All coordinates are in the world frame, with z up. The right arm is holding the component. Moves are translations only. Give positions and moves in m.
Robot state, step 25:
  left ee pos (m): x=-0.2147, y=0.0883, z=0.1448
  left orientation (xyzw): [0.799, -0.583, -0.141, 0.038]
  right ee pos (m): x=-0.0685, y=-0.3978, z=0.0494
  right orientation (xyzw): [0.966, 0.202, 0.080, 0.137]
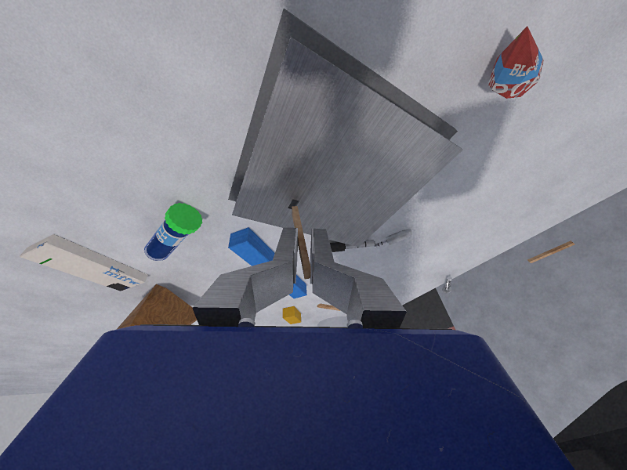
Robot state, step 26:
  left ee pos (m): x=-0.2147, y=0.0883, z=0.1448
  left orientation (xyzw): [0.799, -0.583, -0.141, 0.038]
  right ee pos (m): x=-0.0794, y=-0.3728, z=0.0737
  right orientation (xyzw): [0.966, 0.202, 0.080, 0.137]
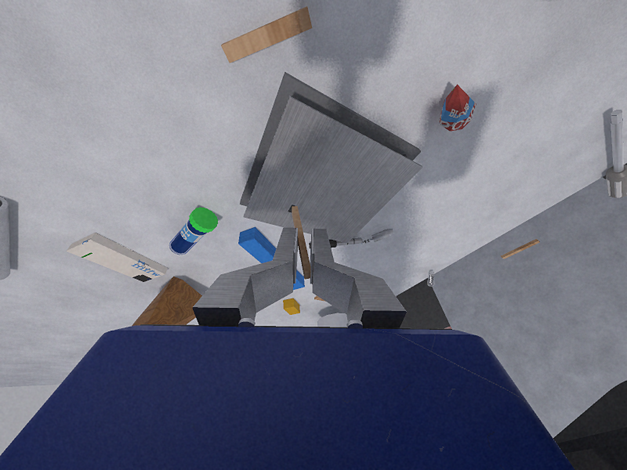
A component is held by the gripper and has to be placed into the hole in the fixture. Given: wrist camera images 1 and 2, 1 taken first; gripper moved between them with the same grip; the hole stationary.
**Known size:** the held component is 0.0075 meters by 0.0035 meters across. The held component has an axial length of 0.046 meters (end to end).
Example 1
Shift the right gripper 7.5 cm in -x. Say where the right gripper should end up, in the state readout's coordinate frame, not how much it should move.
x=-0.1544, y=-0.3728, z=0.0737
